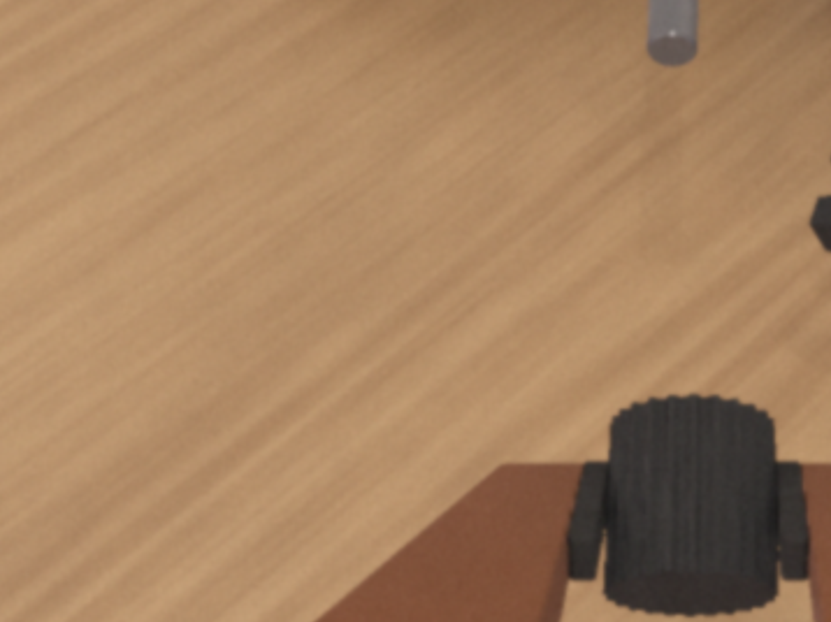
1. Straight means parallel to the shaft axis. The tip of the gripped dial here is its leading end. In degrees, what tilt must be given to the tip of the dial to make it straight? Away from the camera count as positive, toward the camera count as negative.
+6°

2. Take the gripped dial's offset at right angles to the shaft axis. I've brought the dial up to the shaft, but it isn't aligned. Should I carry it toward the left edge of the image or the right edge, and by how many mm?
The left edge, 3 mm
